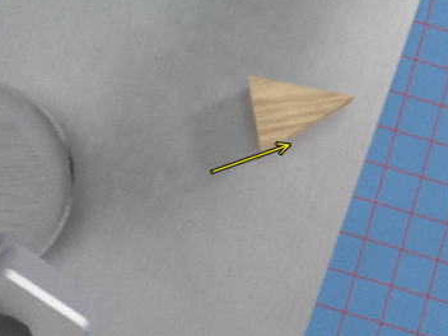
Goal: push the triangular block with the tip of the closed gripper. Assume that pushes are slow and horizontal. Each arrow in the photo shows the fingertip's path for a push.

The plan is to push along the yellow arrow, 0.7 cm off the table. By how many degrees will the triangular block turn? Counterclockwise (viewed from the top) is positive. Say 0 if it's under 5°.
47
